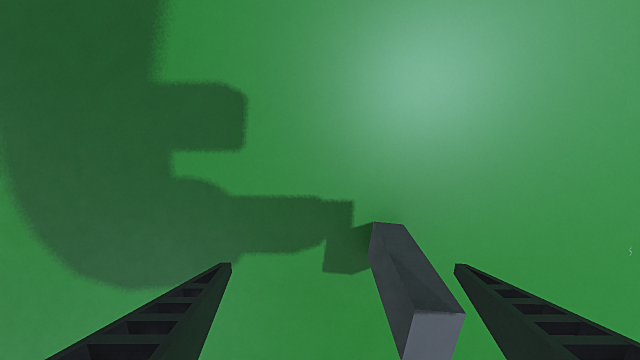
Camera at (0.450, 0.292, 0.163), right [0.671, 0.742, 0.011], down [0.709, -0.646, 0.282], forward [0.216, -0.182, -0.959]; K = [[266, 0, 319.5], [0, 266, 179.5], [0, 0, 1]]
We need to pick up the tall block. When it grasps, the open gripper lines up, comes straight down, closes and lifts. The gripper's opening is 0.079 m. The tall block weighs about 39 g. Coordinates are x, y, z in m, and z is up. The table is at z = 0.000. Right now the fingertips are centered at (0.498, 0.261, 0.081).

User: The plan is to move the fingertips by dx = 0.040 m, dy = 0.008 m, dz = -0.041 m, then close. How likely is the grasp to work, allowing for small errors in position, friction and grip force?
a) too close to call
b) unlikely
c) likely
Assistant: c

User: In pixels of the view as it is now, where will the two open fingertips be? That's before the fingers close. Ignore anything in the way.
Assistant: (322, 261) and (471, 262)

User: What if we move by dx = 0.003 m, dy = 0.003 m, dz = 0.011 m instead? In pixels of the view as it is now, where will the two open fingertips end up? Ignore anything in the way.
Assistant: (235, 287) and (484, 288)

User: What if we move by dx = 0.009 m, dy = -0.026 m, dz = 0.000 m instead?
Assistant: (202, 322) and (410, 322)

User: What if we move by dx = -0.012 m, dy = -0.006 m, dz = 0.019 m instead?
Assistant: (164, 294) and (448, 295)

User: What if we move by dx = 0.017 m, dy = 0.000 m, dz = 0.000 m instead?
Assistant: (266, 297) and (480, 298)
